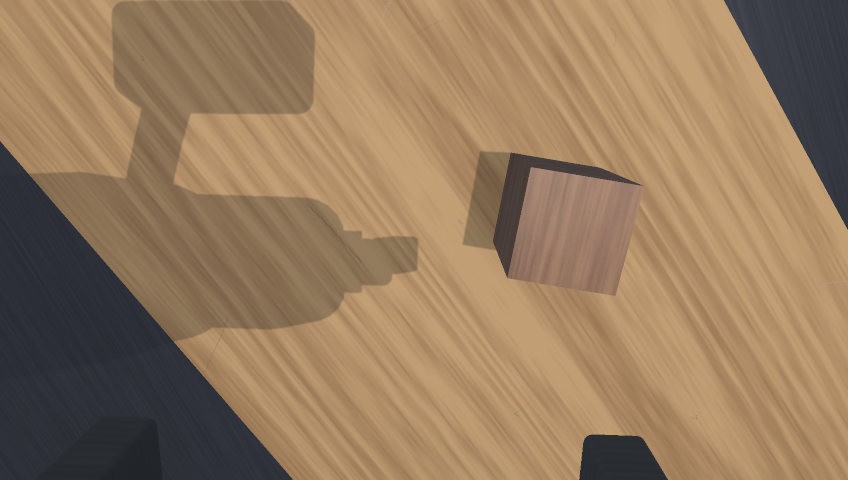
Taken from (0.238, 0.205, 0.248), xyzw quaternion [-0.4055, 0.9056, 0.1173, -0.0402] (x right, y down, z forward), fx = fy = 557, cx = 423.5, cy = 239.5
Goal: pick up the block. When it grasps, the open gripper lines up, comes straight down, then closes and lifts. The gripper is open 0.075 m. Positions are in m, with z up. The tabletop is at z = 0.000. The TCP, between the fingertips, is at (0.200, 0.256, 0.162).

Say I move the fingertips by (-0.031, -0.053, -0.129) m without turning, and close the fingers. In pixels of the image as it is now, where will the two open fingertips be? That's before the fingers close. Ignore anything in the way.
(463, 226) and (653, 232)

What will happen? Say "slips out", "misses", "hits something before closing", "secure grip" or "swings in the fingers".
secure grip

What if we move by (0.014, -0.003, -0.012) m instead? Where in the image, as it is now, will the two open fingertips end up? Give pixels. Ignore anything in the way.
(146, 356) and (531, 369)

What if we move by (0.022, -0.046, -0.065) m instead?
(326, 154) and (604, 162)

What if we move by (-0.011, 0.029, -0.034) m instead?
(184, 464) and (483, 476)

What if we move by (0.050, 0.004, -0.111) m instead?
(196, 175) and (405, 182)

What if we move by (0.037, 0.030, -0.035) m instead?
(31, 332) and (344, 343)

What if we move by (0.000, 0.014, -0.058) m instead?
(226, 354) and (489, 363)
